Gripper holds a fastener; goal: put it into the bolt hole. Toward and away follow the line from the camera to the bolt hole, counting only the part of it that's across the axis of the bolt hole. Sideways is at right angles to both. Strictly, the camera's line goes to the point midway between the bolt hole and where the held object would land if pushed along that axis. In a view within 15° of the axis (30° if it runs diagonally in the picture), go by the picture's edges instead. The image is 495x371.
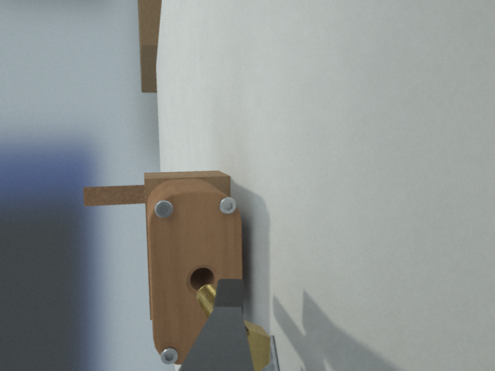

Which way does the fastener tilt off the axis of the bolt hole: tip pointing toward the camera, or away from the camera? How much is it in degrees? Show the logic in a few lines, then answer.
If it were straight, the fastener would be seen about 23° from end-on
It's seen about 30° from end-on
Its tail end leans 30 - 23 = 7° away from the camera, so its tip points toward the camera
=> 7° toward

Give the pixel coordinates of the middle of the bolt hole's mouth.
(203, 280)

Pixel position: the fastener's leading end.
(207, 294)

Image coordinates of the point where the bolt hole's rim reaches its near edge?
(198, 270)

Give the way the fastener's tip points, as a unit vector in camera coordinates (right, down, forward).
[-0.37, -0.18, 0.91]

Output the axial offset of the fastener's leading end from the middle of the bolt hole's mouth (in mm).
13.5

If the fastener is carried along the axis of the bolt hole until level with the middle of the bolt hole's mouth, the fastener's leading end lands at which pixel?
(201, 281)

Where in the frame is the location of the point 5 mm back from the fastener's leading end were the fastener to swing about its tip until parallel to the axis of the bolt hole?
(209, 300)
